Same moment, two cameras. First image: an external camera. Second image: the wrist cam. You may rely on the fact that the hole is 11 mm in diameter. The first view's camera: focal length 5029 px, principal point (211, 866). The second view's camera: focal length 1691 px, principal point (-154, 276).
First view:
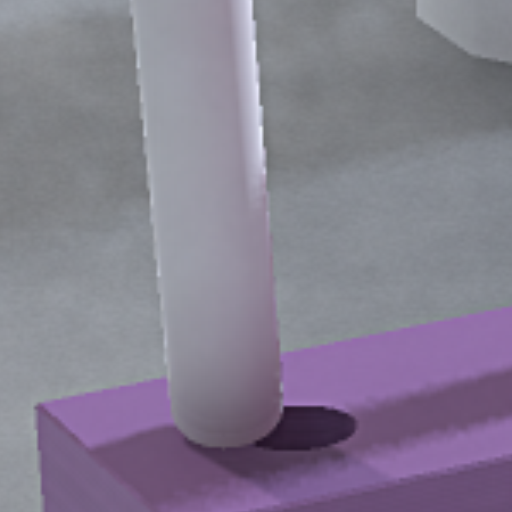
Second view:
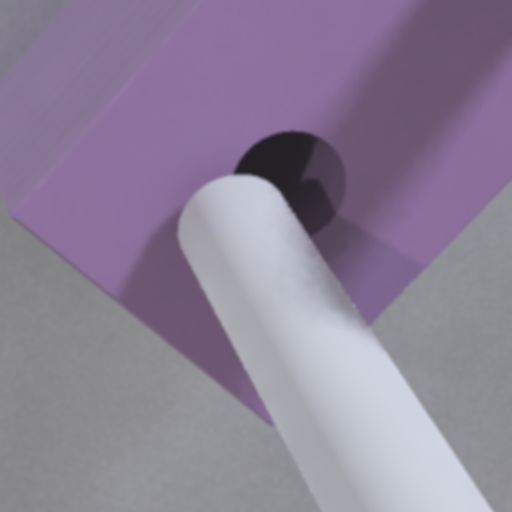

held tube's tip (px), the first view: (228, 417)
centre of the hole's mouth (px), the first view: (297, 428)
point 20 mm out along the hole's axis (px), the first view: (287, 222)
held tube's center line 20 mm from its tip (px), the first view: (212, 236)
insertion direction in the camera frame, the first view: [0.06, 0.89, 0.45]
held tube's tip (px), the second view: (229, 219)
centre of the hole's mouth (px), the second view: (288, 187)
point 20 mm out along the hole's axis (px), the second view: (347, 249)
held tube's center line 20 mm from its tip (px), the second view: (298, 334)
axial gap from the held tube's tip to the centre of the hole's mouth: 1.3 mm
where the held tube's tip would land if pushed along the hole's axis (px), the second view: (226, 215)
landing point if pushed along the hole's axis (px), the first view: (229, 430)

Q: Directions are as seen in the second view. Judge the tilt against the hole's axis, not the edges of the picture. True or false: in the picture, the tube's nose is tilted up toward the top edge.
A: True

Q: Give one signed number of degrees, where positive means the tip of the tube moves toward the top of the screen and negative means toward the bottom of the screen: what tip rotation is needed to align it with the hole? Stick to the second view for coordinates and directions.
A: -13

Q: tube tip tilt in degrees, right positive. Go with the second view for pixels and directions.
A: -6

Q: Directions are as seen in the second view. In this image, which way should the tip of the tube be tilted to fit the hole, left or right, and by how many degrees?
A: Right, 6 degrees

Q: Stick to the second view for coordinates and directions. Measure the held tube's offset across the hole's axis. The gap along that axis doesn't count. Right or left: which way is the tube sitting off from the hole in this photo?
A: left

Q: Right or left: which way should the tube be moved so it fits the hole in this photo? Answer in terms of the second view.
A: right

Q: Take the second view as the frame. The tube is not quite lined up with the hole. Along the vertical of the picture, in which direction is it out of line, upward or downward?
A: Downward

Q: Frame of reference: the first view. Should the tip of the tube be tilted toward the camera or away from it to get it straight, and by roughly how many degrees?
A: Toward the camera, 14°
